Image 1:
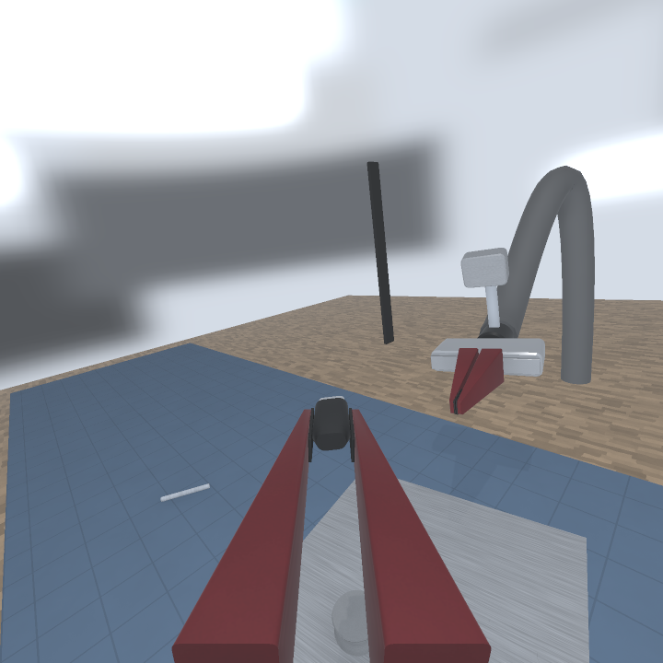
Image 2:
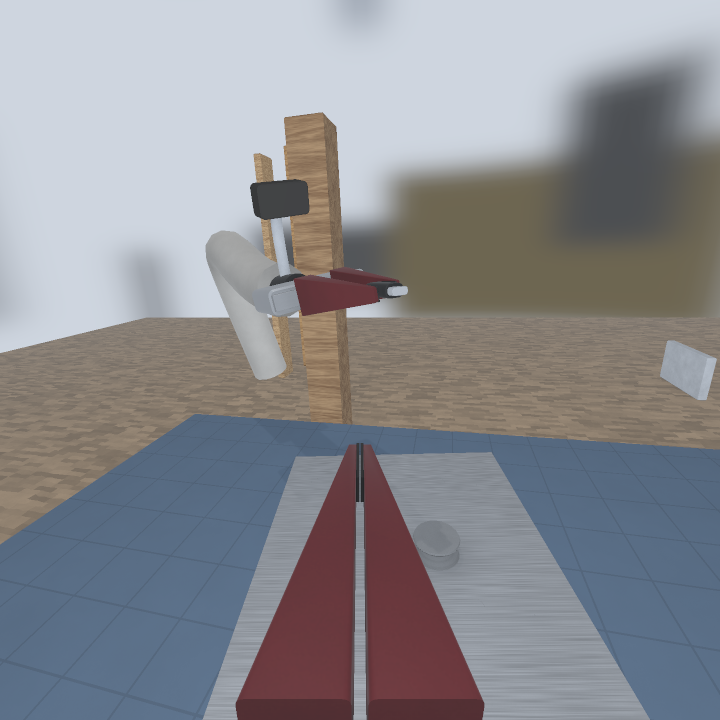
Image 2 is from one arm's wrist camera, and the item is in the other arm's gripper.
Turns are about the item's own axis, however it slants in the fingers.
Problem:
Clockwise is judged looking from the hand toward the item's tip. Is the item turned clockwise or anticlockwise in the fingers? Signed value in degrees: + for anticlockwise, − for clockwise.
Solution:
7
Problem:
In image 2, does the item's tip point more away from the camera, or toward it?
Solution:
Toward
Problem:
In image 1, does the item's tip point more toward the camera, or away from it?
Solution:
Away
